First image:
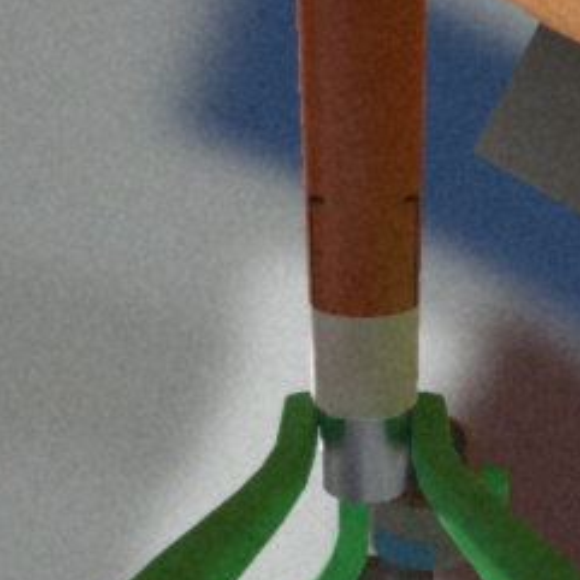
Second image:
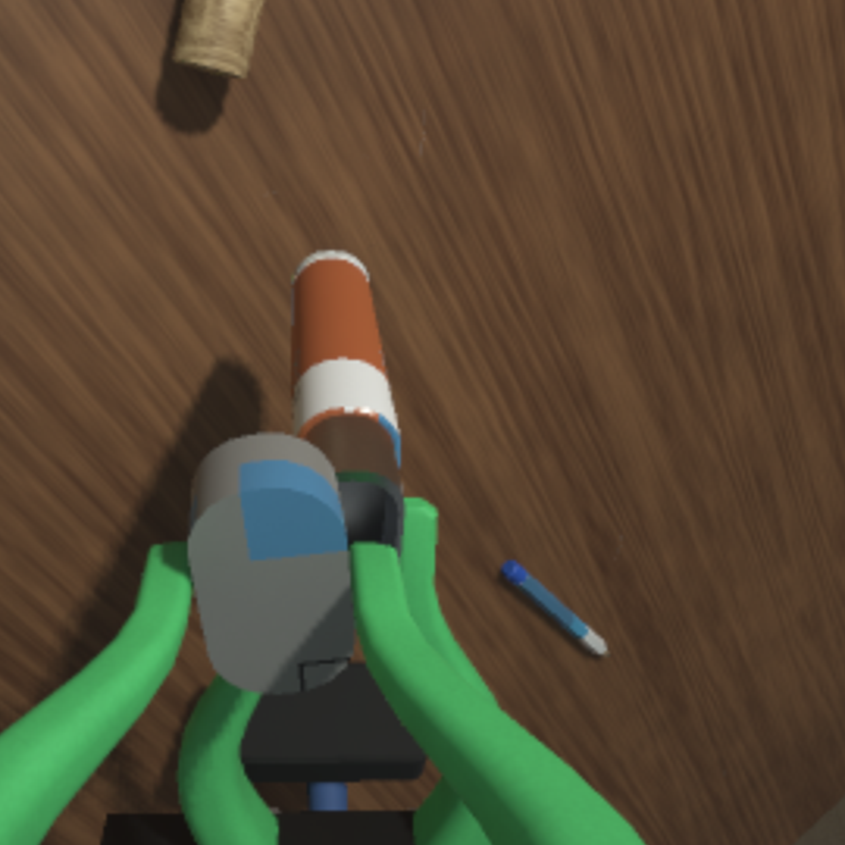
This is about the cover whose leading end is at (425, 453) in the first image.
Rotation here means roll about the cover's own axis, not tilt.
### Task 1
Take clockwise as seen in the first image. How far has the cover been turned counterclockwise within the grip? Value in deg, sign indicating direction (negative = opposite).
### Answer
-6
